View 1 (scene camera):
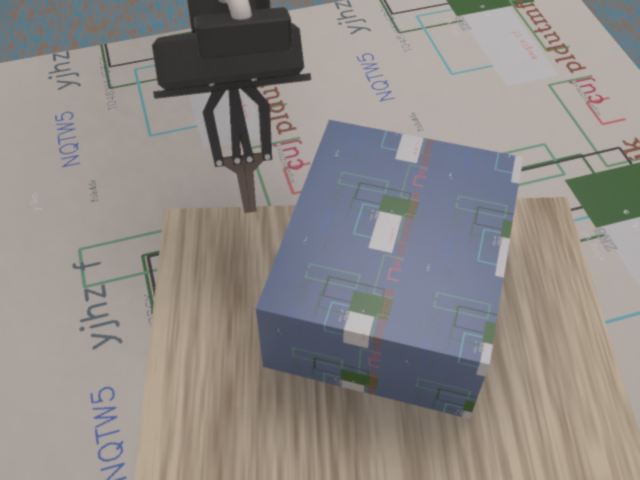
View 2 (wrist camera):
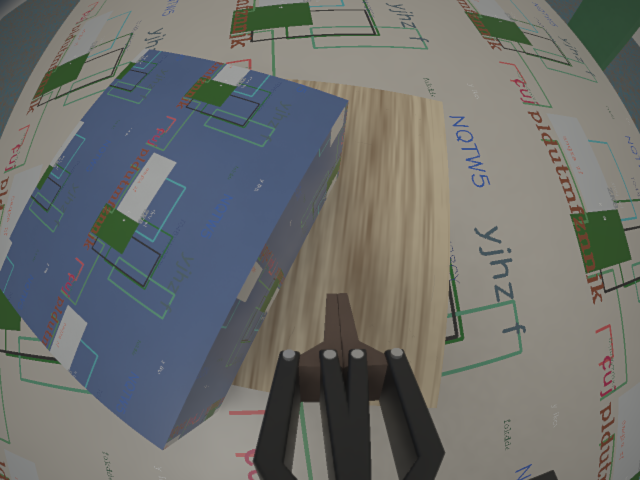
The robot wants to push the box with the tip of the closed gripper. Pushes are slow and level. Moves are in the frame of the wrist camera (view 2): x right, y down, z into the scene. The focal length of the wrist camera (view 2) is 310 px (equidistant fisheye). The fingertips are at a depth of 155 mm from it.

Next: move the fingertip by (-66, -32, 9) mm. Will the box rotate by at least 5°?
No.

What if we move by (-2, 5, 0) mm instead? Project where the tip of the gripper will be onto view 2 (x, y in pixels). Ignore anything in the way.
(332, 321)

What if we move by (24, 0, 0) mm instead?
(381, 311)
